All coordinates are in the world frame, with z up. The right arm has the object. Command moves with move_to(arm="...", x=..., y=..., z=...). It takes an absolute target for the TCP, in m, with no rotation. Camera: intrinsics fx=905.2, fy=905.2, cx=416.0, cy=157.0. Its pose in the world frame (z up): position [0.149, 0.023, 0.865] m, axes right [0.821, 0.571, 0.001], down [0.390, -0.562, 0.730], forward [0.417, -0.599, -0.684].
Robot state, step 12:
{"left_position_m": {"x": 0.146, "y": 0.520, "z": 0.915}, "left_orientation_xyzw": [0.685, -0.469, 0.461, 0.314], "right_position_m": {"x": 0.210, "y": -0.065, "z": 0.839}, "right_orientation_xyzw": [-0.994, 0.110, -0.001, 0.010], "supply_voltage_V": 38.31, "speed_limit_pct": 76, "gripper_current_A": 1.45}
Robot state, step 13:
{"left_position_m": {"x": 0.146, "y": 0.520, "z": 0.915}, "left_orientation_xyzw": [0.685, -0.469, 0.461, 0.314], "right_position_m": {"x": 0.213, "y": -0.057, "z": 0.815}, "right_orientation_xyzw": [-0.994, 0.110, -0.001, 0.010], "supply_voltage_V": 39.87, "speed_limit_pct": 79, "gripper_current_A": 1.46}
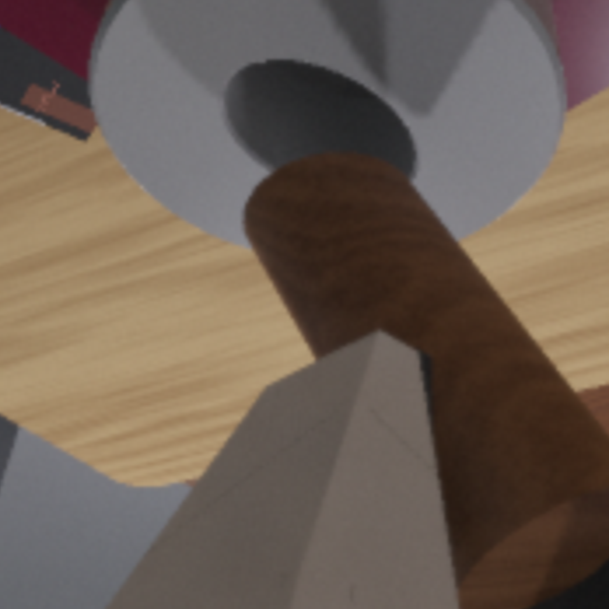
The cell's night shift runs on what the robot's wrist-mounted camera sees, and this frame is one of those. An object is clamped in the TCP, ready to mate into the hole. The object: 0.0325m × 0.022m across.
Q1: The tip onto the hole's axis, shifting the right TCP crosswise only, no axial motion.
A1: move_to(arm="right", x=0.209, y=-0.056, z=0.815)

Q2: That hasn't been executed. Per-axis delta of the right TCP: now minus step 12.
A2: {"x": 0.003, "y": 0.008, "z": -0.024}

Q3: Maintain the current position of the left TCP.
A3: move_to(arm="left", x=0.146, y=0.520, z=0.915)
